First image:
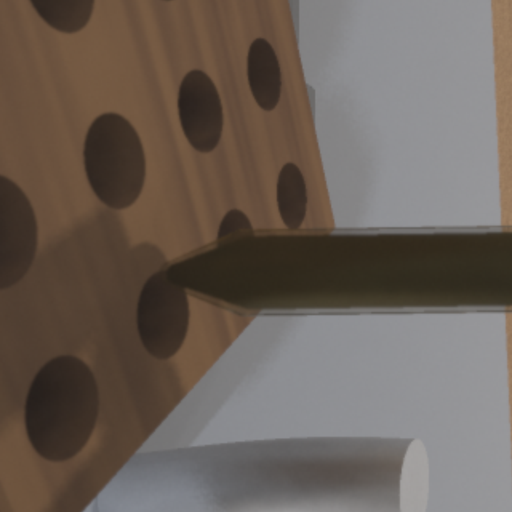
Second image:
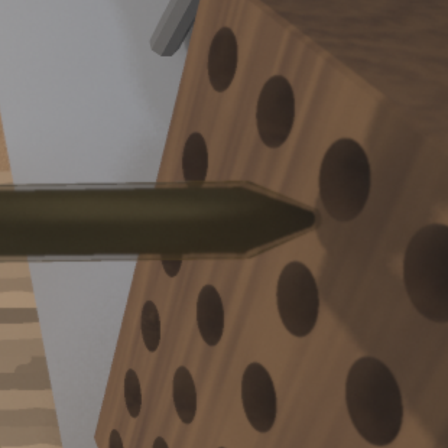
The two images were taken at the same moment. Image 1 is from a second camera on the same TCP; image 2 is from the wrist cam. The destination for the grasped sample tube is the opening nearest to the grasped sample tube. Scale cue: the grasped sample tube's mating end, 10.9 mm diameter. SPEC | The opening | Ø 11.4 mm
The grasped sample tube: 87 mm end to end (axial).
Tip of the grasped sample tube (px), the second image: (315, 218)
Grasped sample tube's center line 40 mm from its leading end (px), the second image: (28, 223)
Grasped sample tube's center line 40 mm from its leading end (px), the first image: (486, 269)
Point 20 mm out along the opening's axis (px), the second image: (195, 182)

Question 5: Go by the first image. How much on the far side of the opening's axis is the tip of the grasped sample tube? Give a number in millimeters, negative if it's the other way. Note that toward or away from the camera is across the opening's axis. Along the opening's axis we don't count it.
-3.1

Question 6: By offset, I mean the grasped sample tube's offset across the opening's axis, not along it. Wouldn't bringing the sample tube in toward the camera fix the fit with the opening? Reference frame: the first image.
No
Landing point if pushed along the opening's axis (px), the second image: (330, 218)

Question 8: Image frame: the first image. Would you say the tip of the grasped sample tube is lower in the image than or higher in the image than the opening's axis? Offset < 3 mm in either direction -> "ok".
Higher

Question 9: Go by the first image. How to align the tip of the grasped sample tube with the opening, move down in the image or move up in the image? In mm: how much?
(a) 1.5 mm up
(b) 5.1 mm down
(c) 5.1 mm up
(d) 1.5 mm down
b
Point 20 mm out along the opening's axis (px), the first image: (320, 312)
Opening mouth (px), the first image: (164, 314)
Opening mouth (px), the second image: (343, 179)
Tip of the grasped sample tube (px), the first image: (165, 274)
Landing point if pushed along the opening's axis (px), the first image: (149, 274)
